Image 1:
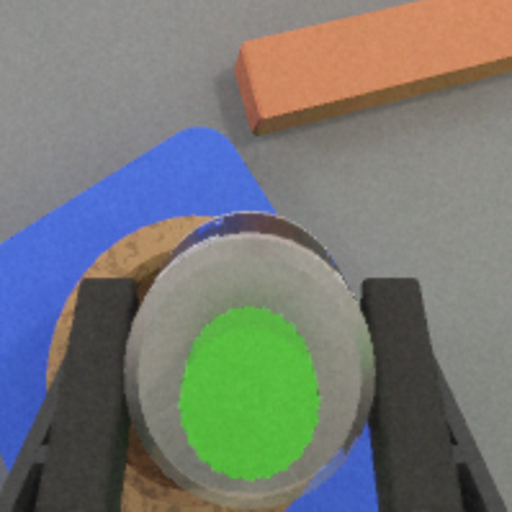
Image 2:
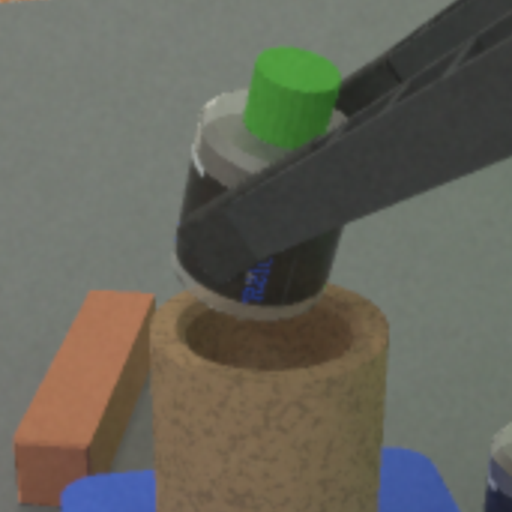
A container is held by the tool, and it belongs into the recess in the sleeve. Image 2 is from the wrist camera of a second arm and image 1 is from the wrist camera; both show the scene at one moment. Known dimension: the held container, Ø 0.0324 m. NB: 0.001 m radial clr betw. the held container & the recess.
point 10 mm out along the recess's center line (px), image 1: (201, 368)
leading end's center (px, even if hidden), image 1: (249, 313)
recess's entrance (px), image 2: (269, 325)
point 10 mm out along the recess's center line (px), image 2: (269, 281)
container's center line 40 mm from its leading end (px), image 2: (288, 109)
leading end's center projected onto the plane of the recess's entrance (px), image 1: (245, 315)
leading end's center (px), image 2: (247, 277)
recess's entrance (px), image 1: (197, 369)
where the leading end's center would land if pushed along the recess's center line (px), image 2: (247, 303)
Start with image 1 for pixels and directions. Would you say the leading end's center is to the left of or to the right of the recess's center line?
right
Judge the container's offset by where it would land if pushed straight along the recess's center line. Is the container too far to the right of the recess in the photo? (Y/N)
Y
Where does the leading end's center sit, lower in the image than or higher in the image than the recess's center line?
higher
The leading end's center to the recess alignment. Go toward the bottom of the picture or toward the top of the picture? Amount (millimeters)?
down, 8.3 mm
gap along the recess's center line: 5.8 mm
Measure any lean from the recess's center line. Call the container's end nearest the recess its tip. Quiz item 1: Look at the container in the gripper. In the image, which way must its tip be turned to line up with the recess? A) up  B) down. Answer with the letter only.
B
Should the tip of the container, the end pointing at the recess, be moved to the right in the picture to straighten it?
No
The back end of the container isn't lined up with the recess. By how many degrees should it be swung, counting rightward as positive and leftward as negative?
+6°
